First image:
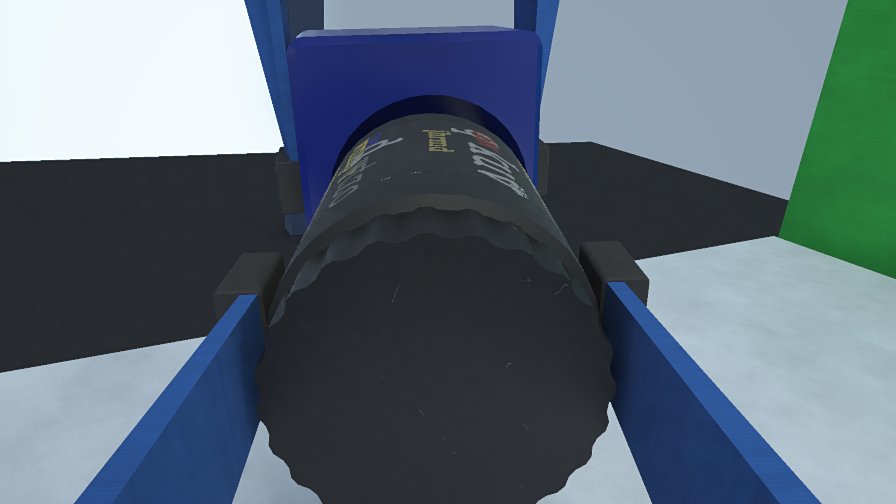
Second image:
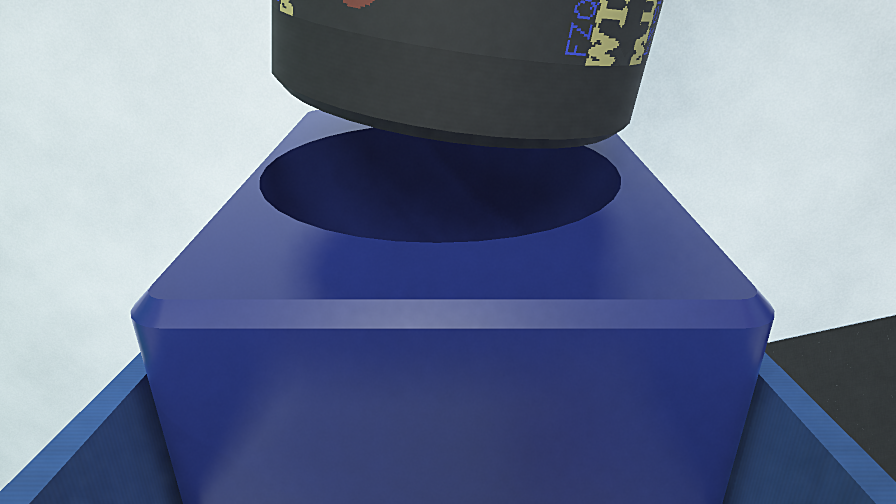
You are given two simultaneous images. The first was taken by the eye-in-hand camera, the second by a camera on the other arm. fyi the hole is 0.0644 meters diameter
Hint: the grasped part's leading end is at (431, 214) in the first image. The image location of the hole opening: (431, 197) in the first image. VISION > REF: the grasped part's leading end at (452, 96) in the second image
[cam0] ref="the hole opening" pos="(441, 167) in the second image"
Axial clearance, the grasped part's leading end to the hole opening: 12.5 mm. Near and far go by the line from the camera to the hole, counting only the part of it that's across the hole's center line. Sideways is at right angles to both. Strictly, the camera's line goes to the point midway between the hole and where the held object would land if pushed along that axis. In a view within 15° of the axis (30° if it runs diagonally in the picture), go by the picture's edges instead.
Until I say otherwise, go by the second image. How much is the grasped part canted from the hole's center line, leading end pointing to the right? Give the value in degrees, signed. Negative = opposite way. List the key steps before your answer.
Leading end at (452, 96)
10 mm back along its center line: (460, 37)
If it were straight, that would be at (452, 37)
The difference has a component of 8.1 px to the right
At about 5.89 px/mm, that's 8.1 / 5.89 = 1.4 mm
Its back end leans asin(1.4 / 10) = 8° that way, so its leading end points to the left
Answer: -8

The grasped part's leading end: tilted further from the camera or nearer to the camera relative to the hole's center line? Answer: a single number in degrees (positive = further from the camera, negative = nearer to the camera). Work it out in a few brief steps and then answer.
Leading end at (452, 96)
10 mm back along its center line: (460, 37)
If it were straight, that would be at (452, 37)
The difference has a component of 0.0 px nearer to the camera
At about 0.76 px/mm, that's 0.0 / 0.76 = 0.0 mm
Its back end leans asin(0.0 / 10) = 0° that way
Answer: 0

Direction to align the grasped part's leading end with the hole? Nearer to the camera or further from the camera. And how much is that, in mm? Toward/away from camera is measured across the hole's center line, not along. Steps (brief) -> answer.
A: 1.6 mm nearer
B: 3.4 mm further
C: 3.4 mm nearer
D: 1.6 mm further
The second image: leading end at (452, 96), hole at (441, 167)
The first image: leading end at (431, 214), hole at (431, 197)
Let g be the gap along the axis, d the offset away from the second image's camera, and s the offset to the right in the second image
s ≈ 2.1 mm
In the second image it looks 12.3 mm out along the axis: 0.95 g + 0.32 d = 12.3
In the first image it looks 4.7 mm out along the axis: 0.33 g + 0.87 d - 0.37 s = 4.7
Solving: g = 12.4 mm, d = 1.6 mm
Answer: A

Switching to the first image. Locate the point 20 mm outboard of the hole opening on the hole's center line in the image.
(442, 217)

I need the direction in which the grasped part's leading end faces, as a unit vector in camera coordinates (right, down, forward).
[-0.04, -0.39, 0.92]

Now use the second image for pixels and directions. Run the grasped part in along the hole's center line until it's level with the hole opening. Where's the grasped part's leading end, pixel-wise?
(452, 164)

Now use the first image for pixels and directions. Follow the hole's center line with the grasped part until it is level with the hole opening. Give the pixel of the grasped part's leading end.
(425, 202)
